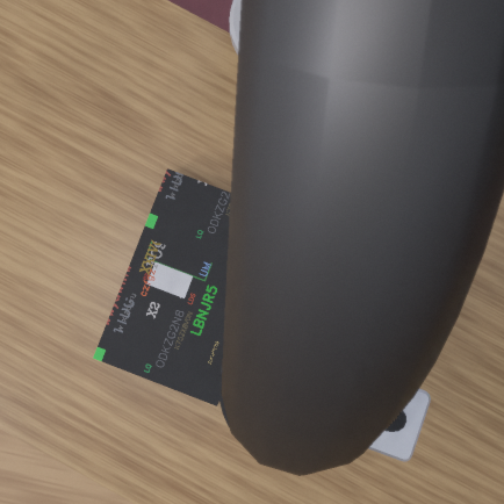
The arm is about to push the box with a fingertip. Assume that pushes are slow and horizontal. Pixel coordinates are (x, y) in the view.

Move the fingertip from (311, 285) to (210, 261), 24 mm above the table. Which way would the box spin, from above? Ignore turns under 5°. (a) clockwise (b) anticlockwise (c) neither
b
